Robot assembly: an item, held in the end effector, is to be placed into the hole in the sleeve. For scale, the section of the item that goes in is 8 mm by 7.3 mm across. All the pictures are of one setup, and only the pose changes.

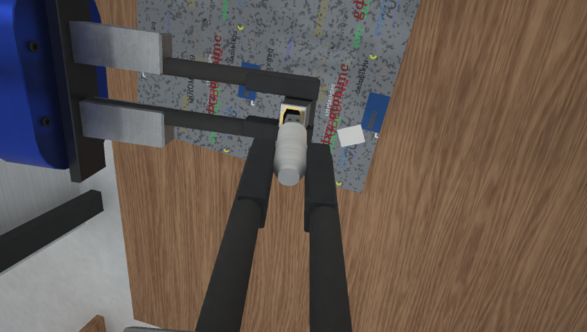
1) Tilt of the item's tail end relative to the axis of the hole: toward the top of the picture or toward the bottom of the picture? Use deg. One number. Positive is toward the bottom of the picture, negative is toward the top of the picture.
11
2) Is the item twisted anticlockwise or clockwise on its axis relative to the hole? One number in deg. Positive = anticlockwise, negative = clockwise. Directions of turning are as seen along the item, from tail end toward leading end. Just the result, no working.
0
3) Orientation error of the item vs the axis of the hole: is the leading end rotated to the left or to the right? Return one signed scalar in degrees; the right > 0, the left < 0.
-10
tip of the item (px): (293, 122)
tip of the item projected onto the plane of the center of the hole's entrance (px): (296, 119)

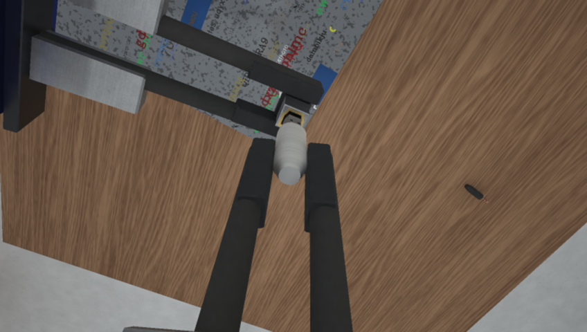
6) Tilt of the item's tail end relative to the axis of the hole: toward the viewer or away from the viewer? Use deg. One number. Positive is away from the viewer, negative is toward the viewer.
0
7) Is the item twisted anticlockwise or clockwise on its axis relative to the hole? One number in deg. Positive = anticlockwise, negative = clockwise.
0
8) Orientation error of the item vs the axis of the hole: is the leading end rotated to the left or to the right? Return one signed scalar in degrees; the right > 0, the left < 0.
0
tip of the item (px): (292, 123)
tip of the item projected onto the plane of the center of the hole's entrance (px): (292, 120)
